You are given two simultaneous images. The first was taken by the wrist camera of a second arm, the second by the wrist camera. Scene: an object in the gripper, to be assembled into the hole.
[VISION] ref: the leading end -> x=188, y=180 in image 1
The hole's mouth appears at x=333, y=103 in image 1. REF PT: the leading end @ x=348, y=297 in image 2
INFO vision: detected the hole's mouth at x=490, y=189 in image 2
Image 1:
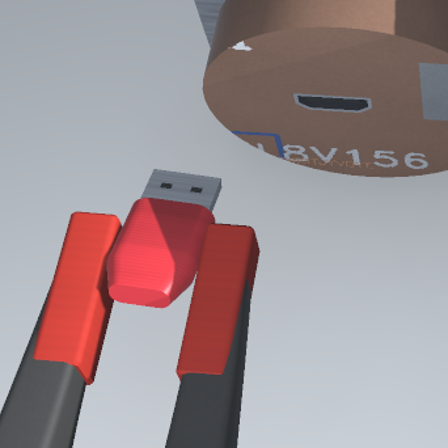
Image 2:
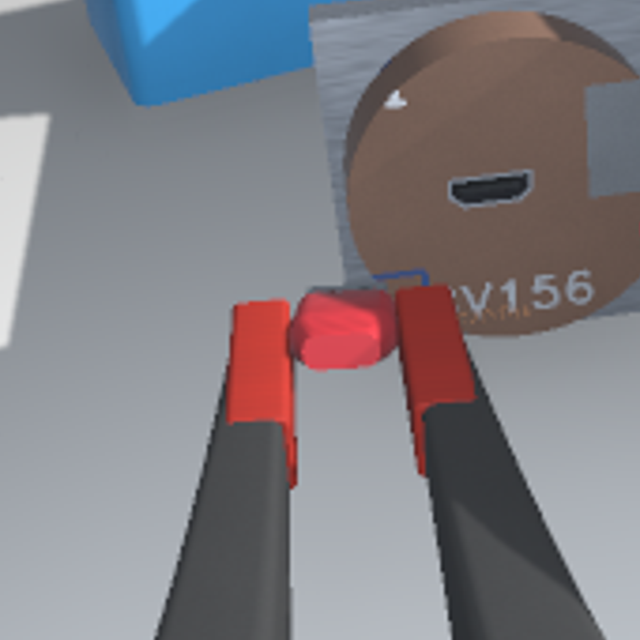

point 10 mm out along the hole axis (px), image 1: x=326, y=147
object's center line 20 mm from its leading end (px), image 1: x=156, y=255
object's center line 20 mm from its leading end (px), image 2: x=343, y=331
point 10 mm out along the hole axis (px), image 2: x=500, y=216
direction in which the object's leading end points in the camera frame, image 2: [0.04, -0.05, 1.00]
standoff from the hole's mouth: 14.9 mm
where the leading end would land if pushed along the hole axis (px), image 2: x=343, y=252
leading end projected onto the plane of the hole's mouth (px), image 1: x=203, y=116

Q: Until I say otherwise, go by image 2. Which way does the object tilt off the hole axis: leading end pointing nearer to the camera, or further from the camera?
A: further

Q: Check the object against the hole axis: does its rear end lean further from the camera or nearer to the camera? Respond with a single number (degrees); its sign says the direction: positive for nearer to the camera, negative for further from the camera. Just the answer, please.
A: 19

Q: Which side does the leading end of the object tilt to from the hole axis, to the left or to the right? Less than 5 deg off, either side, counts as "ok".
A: ok

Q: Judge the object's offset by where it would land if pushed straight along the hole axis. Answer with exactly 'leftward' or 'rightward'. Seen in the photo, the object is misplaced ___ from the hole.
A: leftward

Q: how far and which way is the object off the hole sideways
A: 29.5 mm left

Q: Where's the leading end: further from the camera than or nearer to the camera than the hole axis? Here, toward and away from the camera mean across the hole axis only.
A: further

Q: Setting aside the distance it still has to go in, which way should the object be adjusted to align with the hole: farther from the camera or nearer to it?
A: Nearer

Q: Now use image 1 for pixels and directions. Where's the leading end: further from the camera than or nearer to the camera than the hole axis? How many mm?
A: 15.6 mm further

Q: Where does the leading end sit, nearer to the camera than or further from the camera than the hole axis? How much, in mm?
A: 15.6 mm further

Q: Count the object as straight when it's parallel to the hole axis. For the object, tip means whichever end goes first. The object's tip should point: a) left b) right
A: a

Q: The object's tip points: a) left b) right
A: b
